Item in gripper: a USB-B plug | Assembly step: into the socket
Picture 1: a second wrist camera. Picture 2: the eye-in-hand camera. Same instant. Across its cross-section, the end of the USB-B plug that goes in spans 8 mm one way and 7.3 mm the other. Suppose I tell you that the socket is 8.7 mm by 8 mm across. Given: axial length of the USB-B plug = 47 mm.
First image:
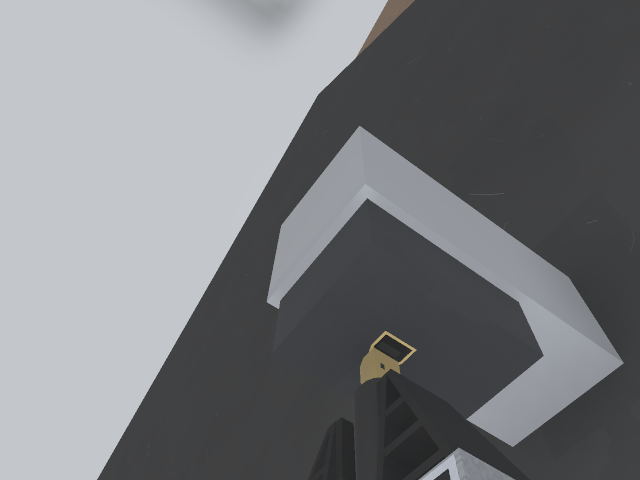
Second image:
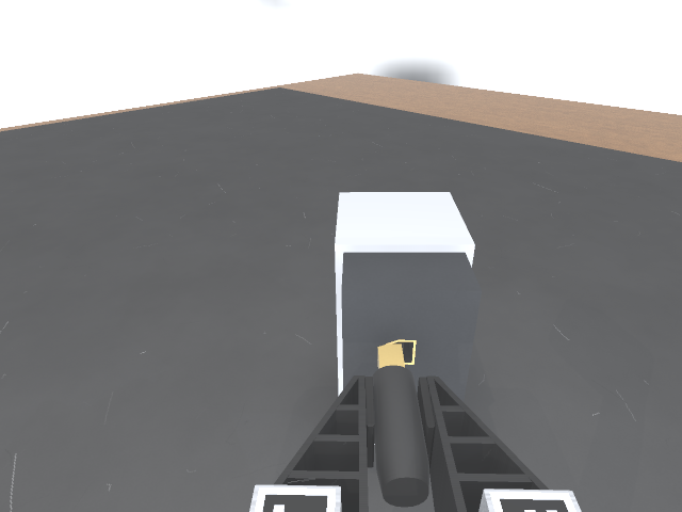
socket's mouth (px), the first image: (389, 351)
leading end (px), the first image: (377, 363)
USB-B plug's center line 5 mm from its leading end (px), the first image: (378, 376)
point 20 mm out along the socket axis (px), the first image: (396, 410)
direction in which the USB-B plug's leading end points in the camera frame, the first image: [0.02, -0.48, 0.88]
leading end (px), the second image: (389, 353)
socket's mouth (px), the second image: (400, 352)
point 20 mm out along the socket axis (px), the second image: (406, 400)
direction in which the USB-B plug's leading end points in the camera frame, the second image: [0.01, -0.49, 0.87]
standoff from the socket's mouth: 0.2 cm
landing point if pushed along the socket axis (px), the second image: (388, 349)
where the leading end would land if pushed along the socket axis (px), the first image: (376, 358)

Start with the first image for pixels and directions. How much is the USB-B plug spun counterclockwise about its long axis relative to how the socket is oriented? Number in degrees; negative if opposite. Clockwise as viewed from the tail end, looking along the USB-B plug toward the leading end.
0

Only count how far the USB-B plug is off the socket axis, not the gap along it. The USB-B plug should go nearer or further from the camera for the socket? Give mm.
Nearer, 2 mm.

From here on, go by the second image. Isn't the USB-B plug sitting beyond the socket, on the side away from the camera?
No

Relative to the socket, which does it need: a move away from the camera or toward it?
away
